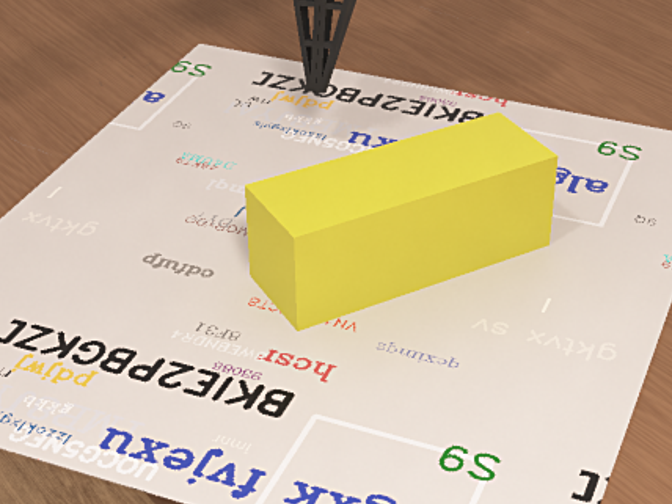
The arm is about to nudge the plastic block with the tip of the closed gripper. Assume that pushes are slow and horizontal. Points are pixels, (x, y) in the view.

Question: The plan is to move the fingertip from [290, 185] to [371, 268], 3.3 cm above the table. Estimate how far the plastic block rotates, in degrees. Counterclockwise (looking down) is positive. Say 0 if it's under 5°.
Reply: 43
